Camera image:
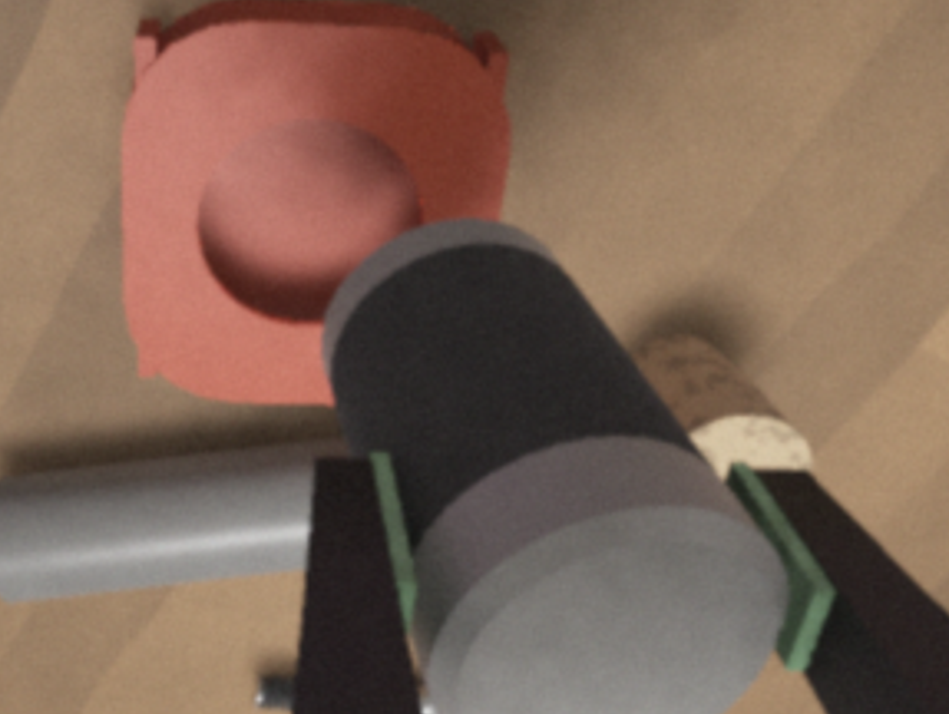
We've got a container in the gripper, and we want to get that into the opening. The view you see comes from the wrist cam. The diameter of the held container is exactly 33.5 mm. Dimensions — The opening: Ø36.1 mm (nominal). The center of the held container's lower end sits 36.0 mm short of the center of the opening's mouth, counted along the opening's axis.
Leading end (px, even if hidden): (443,326)
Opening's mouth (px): (310,227)
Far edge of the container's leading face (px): (460,411)
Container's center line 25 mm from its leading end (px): (504,445)
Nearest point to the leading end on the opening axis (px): (327,340)
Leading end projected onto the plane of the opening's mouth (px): (405,215)
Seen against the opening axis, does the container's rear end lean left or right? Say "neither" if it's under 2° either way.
Right
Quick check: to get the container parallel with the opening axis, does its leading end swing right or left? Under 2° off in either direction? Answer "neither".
Right
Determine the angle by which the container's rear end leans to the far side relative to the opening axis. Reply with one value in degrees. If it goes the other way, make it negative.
4.9
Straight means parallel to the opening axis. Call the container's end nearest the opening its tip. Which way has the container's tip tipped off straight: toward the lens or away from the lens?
Toward the lens, by 4.9°.
